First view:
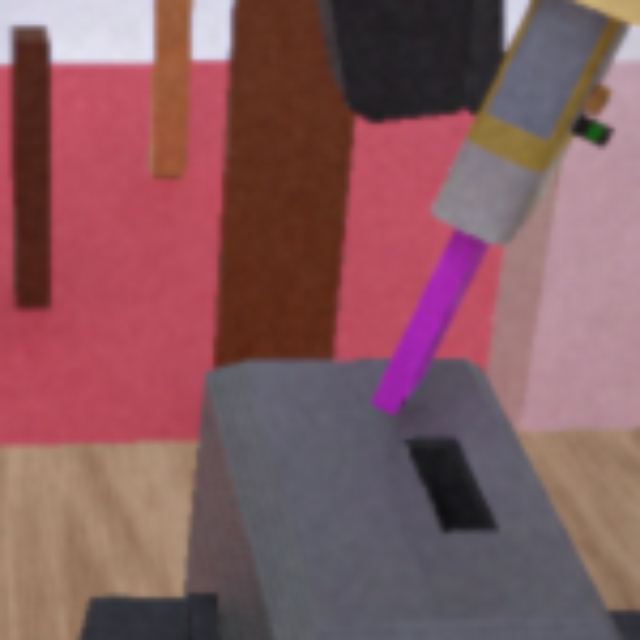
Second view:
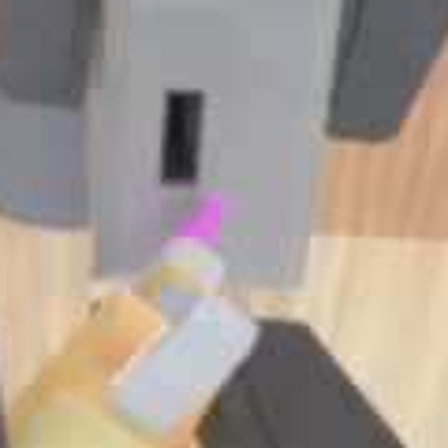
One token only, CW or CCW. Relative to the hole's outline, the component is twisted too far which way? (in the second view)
CW
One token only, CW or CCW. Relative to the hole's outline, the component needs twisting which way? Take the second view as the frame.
CCW
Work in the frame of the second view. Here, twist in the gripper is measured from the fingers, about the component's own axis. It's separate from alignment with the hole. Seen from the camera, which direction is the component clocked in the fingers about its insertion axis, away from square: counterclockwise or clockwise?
clockwise
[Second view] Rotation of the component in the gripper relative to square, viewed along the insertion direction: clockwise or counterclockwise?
Clockwise
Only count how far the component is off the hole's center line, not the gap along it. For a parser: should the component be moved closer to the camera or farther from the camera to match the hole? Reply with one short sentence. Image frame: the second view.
It should be moved closer to the camera.
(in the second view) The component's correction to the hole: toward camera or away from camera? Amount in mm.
Toward camera, 8.3 mm.
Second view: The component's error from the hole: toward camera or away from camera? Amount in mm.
Away from camera, 8.3 mm.
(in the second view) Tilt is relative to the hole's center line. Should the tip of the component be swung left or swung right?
It should be swung left.
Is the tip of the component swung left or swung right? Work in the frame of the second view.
It's swung right.
